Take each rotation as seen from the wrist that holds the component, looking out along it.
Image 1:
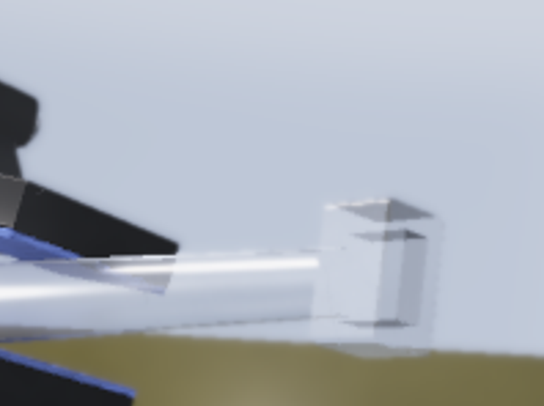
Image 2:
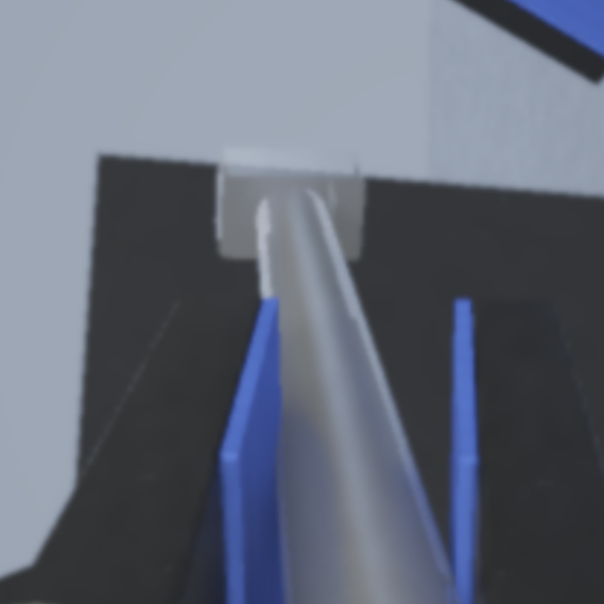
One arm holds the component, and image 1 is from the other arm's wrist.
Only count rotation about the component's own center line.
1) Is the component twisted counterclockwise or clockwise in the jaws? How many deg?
4° clockwise
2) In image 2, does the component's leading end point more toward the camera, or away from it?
away
